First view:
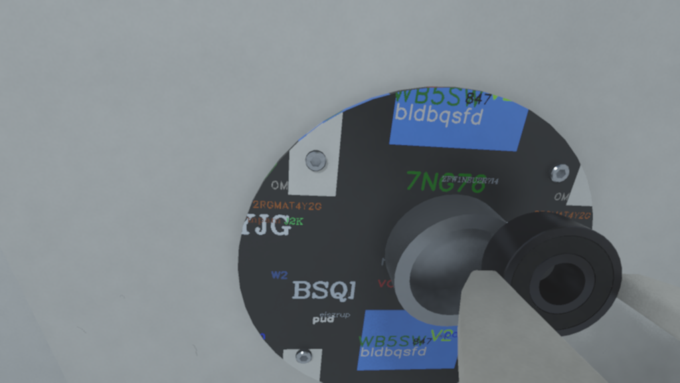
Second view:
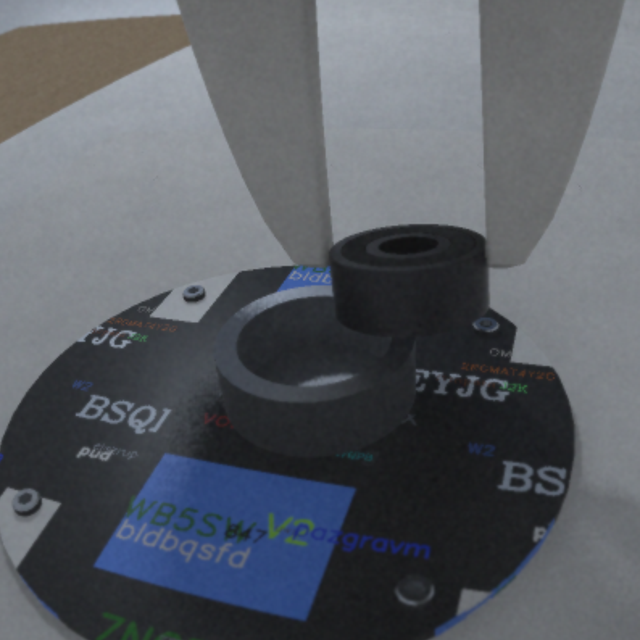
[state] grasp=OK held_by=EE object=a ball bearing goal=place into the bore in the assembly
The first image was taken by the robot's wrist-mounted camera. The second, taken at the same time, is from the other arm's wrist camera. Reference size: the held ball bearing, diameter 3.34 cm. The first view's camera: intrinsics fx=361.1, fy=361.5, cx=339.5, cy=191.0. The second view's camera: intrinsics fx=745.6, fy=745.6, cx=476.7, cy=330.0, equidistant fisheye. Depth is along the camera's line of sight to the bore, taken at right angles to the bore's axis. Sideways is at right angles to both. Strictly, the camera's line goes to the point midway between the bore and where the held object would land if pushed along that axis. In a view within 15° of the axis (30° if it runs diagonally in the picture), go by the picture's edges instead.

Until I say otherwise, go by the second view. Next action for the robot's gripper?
Swing the ball bearing's tail end 11 degrees toward the camera, pivoting on its leading end. Move the ball bearing 22 mm left and 2 mm toward the camera. Then guide it straight in.
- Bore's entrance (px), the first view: [460, 274]
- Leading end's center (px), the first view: [535, 263]
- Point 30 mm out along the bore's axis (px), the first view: [508, 347]
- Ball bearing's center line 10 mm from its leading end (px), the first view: [554, 278]
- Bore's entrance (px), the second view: [313, 337]
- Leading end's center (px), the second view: [412, 305]
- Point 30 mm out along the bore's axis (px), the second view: [301, 210]
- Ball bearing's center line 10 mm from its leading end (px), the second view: [409, 261]
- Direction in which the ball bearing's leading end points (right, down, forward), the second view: [0.03, 0.92, 0.40]
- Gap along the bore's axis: 5 mm
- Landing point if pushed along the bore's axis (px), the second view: [412, 326]
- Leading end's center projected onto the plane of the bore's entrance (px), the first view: [525, 253]
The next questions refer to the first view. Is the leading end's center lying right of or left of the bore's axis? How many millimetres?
Right, 20 mm
